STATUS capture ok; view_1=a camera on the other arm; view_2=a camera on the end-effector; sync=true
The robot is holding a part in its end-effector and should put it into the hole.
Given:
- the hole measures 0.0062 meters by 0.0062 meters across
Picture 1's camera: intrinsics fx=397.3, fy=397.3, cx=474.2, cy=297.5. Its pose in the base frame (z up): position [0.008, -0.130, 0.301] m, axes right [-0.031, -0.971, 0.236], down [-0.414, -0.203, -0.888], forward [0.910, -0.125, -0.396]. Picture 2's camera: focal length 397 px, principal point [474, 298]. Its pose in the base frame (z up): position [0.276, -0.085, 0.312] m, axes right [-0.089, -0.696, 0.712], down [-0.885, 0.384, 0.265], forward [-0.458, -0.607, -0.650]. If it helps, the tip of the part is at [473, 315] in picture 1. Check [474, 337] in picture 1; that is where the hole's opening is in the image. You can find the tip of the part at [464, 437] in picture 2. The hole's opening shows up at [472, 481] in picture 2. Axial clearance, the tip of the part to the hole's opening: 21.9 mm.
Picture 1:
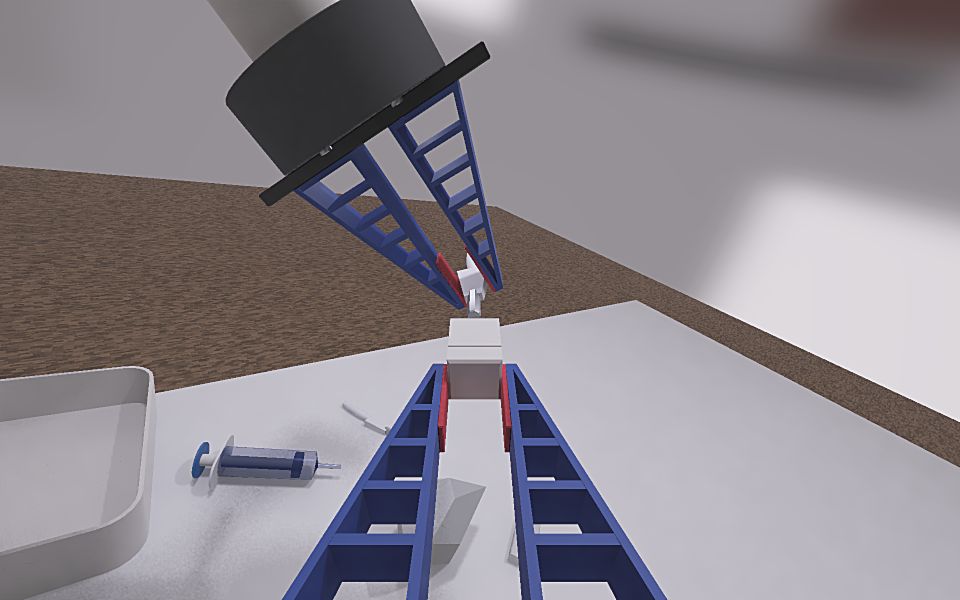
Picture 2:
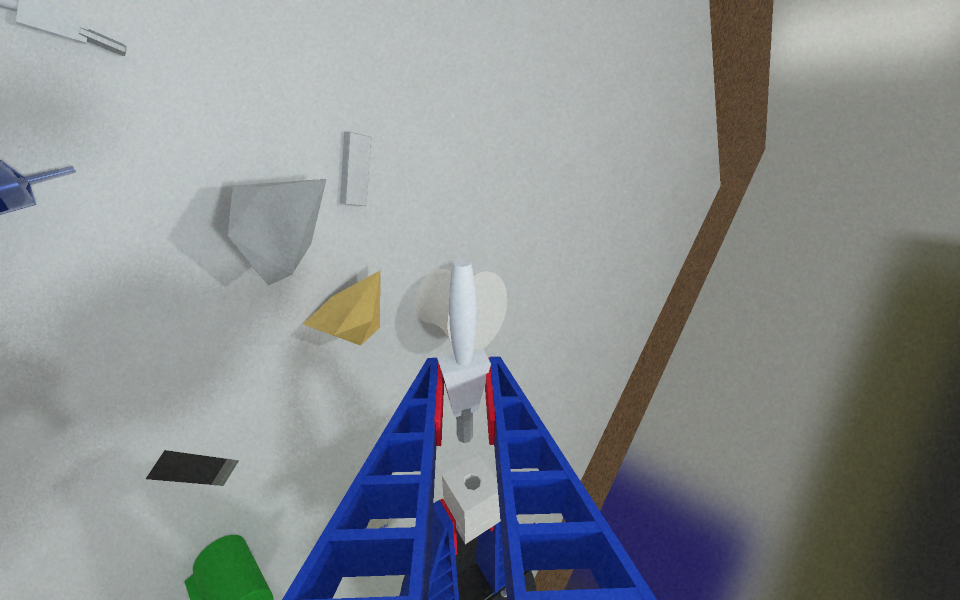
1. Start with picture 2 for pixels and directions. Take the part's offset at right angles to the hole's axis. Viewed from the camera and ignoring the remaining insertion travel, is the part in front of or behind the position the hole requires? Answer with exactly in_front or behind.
behind

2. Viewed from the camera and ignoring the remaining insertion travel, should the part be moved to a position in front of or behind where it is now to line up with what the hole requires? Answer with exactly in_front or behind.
in_front
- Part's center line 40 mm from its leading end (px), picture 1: [474, 272]
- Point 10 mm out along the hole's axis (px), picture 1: [474, 322]
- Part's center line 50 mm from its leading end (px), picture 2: [463, 331]
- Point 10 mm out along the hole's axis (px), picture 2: [472, 466]
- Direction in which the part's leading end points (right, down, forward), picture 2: [0.00, 0.84, 0.54]
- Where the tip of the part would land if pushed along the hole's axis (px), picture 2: [465, 472]
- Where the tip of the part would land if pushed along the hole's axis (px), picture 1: [473, 347]
